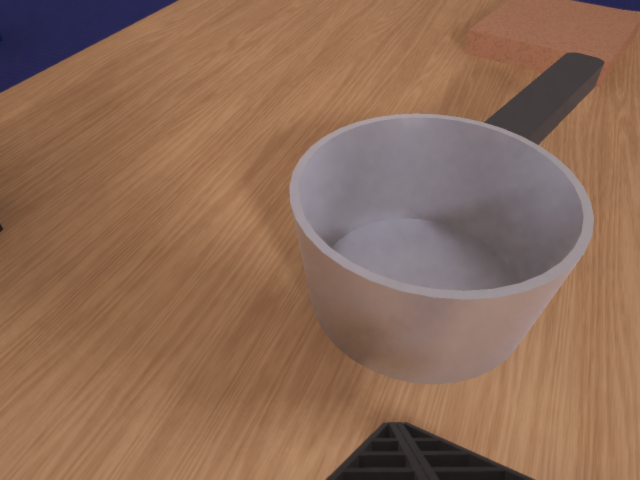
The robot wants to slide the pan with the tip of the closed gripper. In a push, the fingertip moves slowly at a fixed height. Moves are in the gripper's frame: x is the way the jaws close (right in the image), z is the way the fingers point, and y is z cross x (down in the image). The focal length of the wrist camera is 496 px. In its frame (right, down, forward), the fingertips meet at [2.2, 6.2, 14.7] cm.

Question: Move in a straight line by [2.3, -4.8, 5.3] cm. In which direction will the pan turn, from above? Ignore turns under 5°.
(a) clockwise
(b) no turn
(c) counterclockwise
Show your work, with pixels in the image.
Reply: The push goes from [395, 448] to [431, 270].
In the image, it goes mostly up.
The center of mass is at [433, 241]. Projected to the push's height, it's at [436, 230].
The push's line passes through the center of mass.
Pushing up, through the center of mass, slides it with almost no turn.
Answer: b
